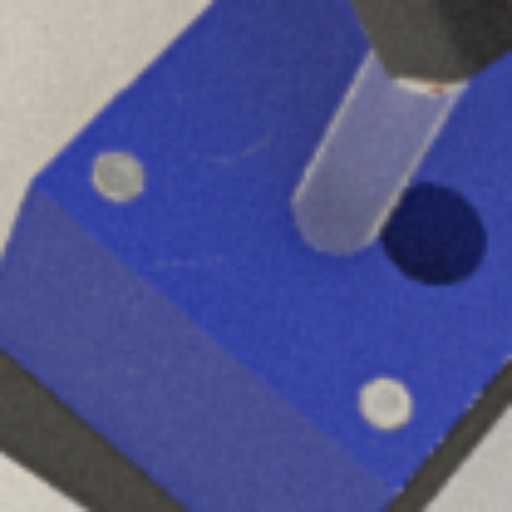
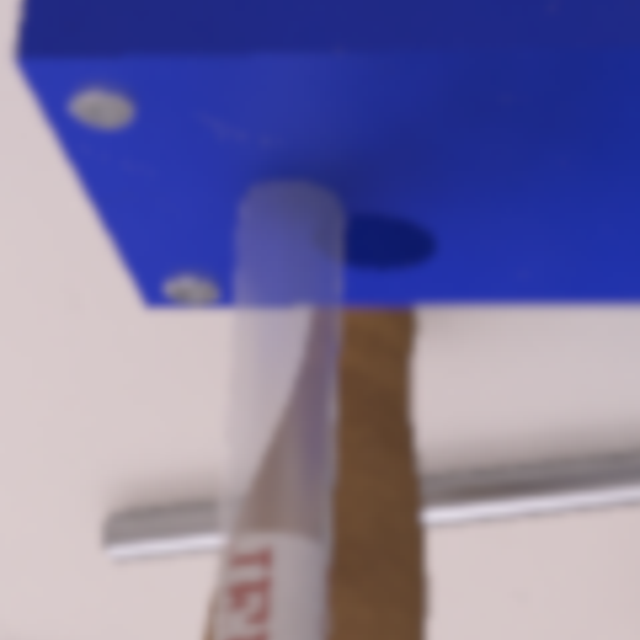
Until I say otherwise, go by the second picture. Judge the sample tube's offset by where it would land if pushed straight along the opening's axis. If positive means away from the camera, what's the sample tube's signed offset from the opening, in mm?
-6 mm

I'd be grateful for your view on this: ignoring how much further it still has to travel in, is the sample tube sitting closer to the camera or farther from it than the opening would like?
closer

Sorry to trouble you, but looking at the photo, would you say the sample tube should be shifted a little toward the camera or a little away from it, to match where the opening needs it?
away

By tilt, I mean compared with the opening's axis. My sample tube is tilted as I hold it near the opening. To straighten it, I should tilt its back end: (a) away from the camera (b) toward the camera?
a

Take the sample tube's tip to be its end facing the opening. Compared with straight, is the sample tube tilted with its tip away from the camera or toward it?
It's tilted with its tip away from the camera.

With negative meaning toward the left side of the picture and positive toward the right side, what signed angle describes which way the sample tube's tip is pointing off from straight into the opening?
-2°

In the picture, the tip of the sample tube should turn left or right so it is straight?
right

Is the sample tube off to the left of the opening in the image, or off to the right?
It's off to the left.
